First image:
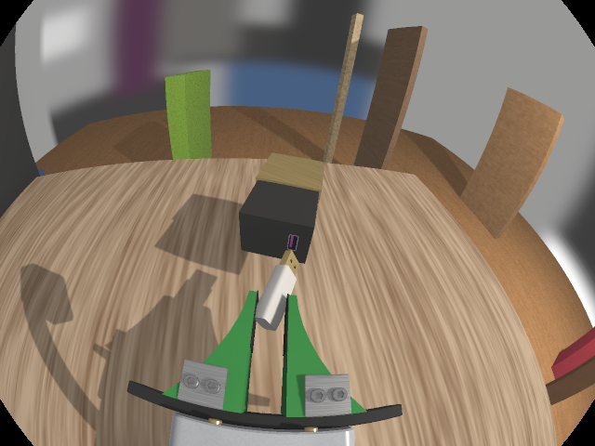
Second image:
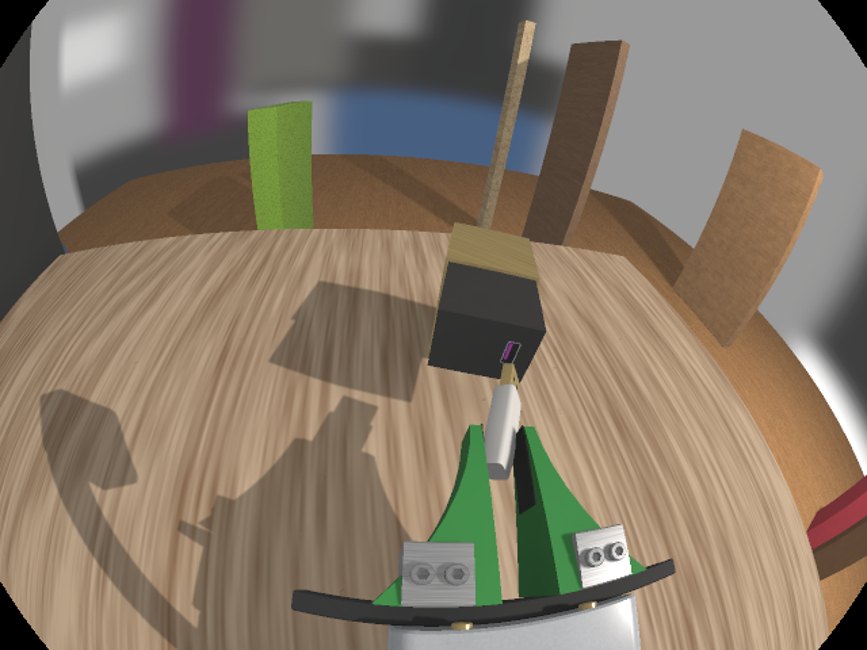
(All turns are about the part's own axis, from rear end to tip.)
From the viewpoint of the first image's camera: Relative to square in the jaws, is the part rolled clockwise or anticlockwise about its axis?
Anticlockwise
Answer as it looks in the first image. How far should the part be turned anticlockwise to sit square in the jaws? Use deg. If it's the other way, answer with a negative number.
-31
